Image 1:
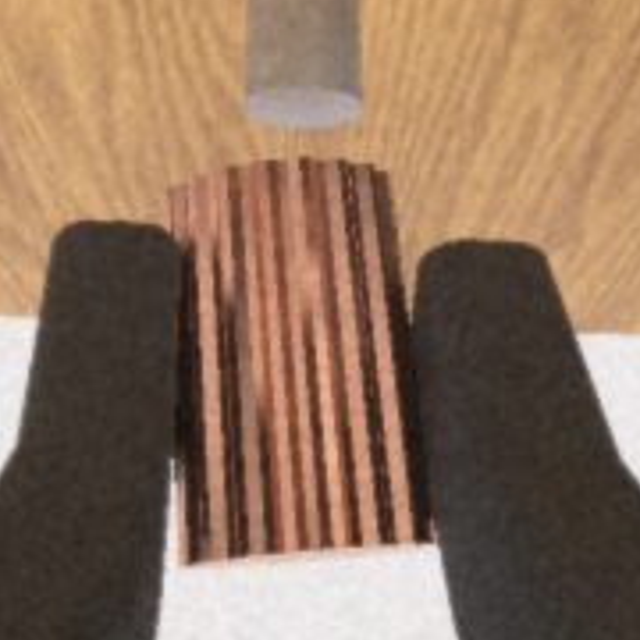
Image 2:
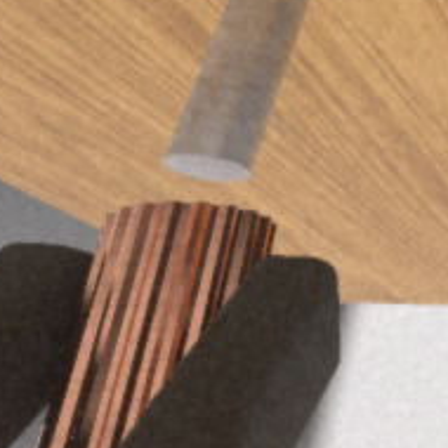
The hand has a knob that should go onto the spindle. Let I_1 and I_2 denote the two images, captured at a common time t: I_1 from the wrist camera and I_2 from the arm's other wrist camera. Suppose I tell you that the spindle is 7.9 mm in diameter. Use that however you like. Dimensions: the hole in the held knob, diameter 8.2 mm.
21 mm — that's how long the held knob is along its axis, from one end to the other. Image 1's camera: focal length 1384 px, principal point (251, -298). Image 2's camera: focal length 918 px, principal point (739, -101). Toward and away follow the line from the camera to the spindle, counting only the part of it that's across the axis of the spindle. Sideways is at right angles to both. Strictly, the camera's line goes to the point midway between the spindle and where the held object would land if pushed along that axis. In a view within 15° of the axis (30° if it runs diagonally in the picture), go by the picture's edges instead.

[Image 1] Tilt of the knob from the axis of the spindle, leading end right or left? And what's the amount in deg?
Left, 6°
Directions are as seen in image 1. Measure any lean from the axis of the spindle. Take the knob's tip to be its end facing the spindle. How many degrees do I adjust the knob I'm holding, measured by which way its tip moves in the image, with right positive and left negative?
6°
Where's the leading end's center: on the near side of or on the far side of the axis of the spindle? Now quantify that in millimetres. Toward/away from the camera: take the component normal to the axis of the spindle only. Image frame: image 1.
Far side, 3.6 mm
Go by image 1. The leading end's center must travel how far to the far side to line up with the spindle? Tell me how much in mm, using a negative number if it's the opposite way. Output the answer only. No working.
-3.6
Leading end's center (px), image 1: (278, 190)
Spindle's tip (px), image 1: (302, 108)
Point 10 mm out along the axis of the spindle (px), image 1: (301, 268)
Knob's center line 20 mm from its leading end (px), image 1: (307, 545)
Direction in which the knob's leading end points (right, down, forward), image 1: [-0.07, -0.83, 0.56]
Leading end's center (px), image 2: (194, 222)
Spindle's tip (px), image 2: (207, 168)
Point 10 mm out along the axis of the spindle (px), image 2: (167, 275)
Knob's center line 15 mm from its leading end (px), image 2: (151, 393)
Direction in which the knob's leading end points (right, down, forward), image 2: [-0.07, -0.83, 0.56]
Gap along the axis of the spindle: 4.3 mm
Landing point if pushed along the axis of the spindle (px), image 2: (209, 180)
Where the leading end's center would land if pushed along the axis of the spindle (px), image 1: (279, 125)
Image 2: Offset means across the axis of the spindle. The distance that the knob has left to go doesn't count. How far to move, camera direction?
3.9 mm toward the camera.
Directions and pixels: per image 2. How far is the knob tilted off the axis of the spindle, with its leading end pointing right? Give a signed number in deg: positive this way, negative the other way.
-6
